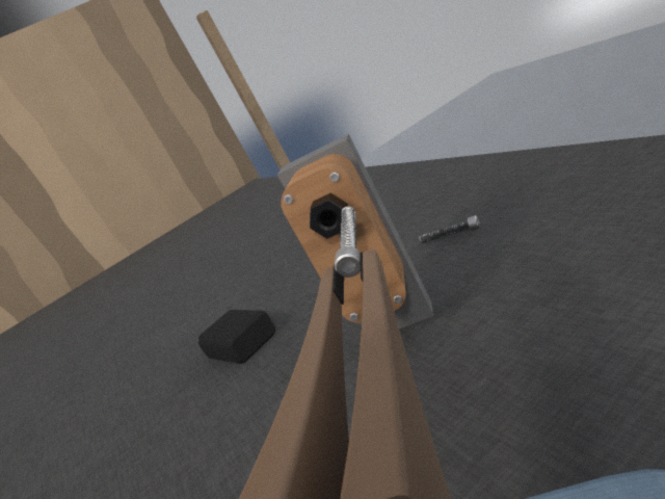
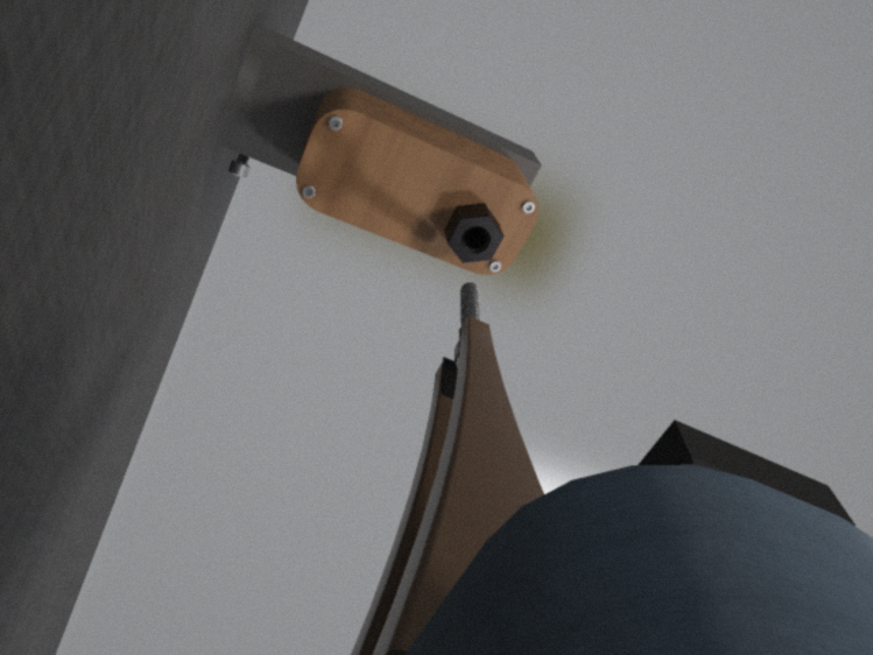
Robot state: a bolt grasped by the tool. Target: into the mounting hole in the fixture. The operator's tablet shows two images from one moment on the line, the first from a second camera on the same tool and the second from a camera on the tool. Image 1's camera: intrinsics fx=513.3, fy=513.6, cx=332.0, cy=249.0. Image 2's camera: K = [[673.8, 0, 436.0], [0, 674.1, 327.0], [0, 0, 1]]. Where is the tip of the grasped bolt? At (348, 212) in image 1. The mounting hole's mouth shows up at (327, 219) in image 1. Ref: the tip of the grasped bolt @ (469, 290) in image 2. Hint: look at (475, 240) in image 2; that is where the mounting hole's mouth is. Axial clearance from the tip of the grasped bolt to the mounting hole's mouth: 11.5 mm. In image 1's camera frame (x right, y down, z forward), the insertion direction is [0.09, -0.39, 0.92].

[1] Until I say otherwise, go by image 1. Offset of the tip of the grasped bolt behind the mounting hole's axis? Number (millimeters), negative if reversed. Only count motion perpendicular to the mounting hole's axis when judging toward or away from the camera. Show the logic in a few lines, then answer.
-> Image 1: tip at (348, 212), mounting hole at (327, 219)
Image 2: tip at (469, 290), mounting hole at (475, 240)
Let g be the gap along the axis, d the offset away from image 1's camera, and s the offset to the right in image 1
s ≈ 7.9 mm
In image 1 it looks -5.2 mm out along the axis: 0.35 g + 0.94 d - 0.05 s = -5.2
In image 2 it looks 14.5 mm out along the axis: 0.44 g - 0.89 d + 0.13 s = 14.5
Solving: g = 11.6 mm, d = -9.4 mm
Answer: -9.4
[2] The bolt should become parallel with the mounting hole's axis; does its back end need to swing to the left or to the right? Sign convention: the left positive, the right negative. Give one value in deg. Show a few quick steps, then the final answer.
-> Tip at (348, 212)
30 mm back along its center line: (348, 247)
If it were straight, that would be at (343, 239)
The difference has a component of 6.3 px to the right
At about 2.77 px/mm, that's 6.3 / 2.77 = 2.3 mm
Its back end leans asin(2.3 / 30) = 4° that way, so its tip points to the left
Answer: 4
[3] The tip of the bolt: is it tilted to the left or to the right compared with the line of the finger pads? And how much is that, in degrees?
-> 0°
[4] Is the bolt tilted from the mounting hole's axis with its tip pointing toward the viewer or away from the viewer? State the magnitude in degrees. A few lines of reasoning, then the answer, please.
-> If it were straight, the bolt would be seen about 19° from end-on
It's seen about 25° from end-on
Its back end leans 25 - 19 = 6° away from the viewer, so its tip points toward the viewer
Answer: Toward, 6°
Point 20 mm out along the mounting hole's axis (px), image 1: (323, 236)
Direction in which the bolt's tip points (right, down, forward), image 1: [0.03, -0.49, 0.87]
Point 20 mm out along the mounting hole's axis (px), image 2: (484, 268)
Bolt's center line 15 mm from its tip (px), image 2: (470, 312)
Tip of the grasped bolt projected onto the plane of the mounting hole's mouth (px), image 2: (465, 273)
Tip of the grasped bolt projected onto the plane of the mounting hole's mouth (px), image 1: (349, 204)
